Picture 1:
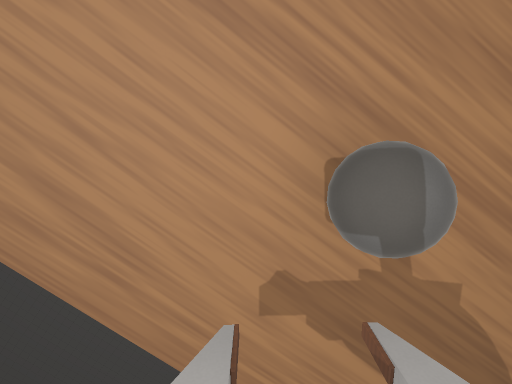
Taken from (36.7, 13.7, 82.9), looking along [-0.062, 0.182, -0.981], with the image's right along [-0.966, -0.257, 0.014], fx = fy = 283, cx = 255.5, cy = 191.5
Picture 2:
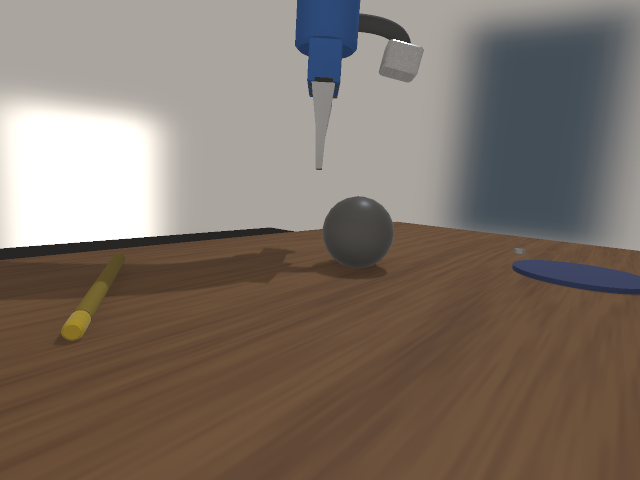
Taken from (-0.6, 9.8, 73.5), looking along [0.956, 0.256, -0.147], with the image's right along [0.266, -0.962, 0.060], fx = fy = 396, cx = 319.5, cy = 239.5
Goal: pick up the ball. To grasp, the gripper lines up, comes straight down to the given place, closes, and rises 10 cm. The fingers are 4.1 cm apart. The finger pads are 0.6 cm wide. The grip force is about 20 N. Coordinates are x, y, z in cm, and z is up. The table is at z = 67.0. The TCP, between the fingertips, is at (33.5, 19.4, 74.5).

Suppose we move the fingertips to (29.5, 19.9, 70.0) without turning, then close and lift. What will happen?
The fingers miss it, and close on air.

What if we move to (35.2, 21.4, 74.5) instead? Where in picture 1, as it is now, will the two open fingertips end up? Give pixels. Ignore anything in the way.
(177, 368) and (296, 366)

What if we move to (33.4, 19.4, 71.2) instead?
(244, 281) and (335, 280)

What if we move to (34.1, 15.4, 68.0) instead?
(252, 181) and (329, 180)

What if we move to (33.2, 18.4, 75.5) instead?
(257, 324) and (395, 321)

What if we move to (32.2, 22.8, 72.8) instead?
(250, 380) and (348, 378)
